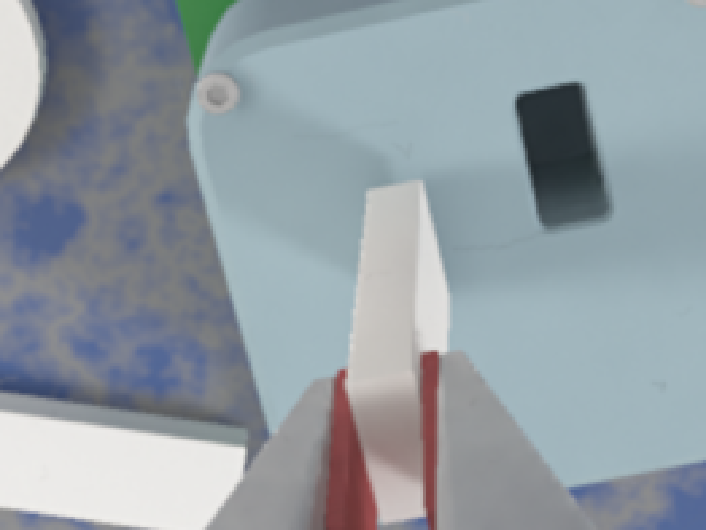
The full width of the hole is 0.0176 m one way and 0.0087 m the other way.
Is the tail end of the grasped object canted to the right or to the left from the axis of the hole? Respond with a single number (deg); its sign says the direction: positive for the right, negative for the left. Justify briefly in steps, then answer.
Tip at (408, 243)
50 mm back along its center line: (398, 426)
If it were straight, that would be at (410, 423)
The difference has a component of 12.3 px to the left
At about 10.18 px/mm, that's 12.3 / 10.18 = 1.2 mm
Its tail end leans asin(1.2 / 50) = 1° that way, so its tip points to the right
Answer: -1

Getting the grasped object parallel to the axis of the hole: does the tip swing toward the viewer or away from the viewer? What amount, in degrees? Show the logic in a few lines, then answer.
If it were straight, the grasped object would be seen about 21° from end-on
It's seen about 21° from end-on
Its tail end leans 21 - 21 = 0°
Answer: 0 deg

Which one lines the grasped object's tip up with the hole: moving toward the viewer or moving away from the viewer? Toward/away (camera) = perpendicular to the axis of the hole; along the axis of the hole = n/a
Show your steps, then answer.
Tip at (408, 243), hole at (562, 157)
Gap along the axis ≈ 2.6 mm
Pushed straight in, it lands at (408, 236)
Its miss has a component of 60.2 px away from the viewer
Scale that way ≈ 7.8 px/mm
Offset = 60.2 / 7.8 = 7.7 mm
Answer: toward
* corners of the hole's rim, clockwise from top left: (512, 96), (584, 80), (611, 217), (540, 231)
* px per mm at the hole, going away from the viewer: 7.9
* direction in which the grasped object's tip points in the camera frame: [0.03, -0.41, 0.91]
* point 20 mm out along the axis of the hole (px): (575, 214)
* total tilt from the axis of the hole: 1 deg
